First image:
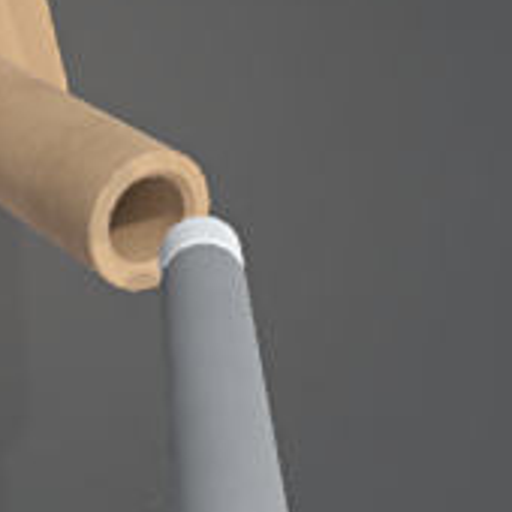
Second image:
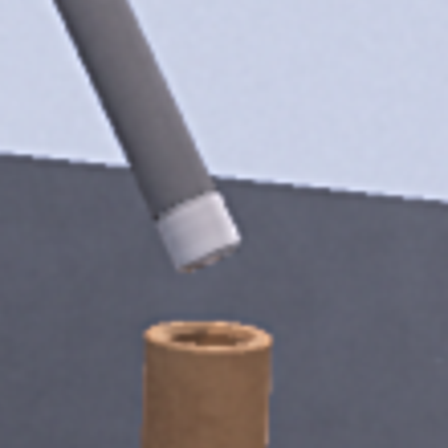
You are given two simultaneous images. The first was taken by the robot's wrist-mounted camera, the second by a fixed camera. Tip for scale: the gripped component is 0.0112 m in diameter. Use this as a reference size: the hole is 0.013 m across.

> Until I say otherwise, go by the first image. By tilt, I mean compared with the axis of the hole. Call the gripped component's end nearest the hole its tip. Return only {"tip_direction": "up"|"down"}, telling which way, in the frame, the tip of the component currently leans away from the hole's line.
{"tip_direction": "up"}

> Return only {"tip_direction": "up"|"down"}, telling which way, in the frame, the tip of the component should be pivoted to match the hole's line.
{"tip_direction": "down"}

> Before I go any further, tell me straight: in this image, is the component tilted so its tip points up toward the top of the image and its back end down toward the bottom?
Yes

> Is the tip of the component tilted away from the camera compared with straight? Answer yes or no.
yes
